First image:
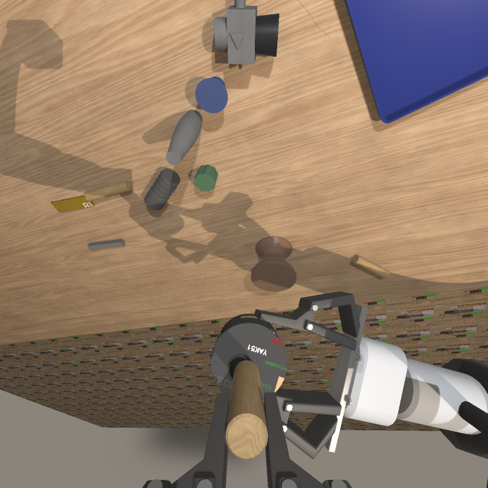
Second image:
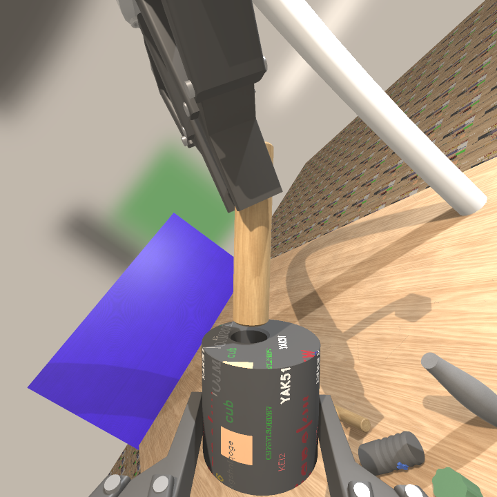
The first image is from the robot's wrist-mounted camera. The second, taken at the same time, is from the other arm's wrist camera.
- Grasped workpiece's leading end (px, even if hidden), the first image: [246, 372]
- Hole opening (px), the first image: [240, 368]
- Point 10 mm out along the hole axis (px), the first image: [240, 373]
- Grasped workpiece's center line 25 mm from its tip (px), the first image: [246, 387]
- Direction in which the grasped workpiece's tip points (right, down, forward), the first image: [0.00, 0.15, 0.99]
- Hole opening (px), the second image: [249, 334]
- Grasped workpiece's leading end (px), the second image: [250, 321]
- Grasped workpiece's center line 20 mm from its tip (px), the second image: [251, 275]
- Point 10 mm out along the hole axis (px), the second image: [249, 312]
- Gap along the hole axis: 0.75 cm
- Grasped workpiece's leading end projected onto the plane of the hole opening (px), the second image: [250, 337]
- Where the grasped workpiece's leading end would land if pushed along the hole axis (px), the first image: [246, 369]

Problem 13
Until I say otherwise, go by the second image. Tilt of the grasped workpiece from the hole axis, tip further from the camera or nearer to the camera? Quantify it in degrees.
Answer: 0°

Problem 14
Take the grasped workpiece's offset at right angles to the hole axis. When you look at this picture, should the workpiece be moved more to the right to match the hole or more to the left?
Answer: left

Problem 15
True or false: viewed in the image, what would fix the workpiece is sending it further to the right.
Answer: False

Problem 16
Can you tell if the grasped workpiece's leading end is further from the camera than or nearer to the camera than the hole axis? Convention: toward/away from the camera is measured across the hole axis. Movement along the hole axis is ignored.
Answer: Nearer

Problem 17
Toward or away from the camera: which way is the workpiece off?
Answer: Toward the camera

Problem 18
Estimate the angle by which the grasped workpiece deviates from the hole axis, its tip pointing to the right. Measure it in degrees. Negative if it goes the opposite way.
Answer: -1

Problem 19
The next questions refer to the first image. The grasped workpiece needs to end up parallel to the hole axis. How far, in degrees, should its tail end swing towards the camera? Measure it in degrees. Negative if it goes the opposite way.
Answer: -1
